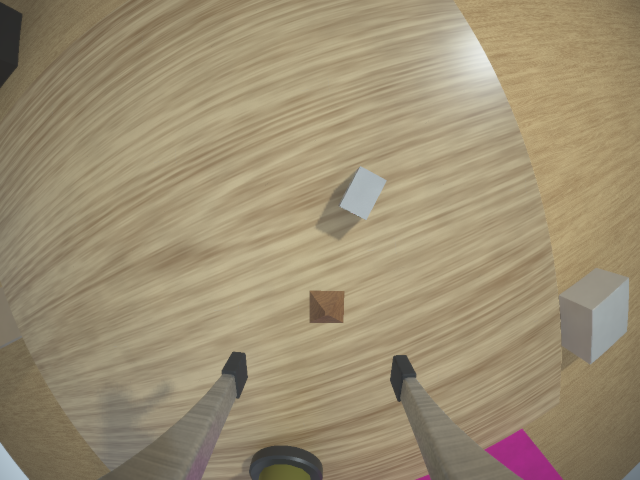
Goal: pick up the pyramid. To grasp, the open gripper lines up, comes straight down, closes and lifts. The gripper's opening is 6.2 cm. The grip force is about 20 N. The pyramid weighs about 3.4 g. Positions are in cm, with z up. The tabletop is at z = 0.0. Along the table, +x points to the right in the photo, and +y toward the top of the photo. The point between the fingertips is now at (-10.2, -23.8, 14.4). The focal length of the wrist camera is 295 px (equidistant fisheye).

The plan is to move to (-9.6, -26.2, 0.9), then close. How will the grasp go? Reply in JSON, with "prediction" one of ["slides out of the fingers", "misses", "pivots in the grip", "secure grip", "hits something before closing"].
{"prediction": "slides out of the fingers"}
